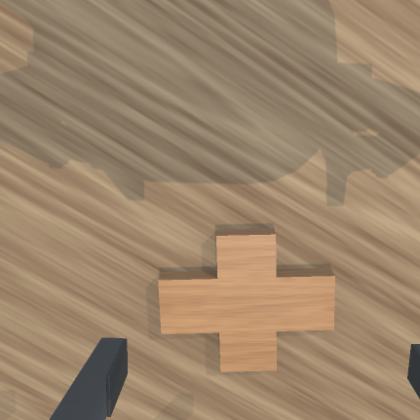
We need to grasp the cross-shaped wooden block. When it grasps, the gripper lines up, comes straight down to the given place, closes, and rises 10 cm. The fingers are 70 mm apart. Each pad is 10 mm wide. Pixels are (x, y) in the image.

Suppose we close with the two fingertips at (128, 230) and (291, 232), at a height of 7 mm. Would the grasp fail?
Yes
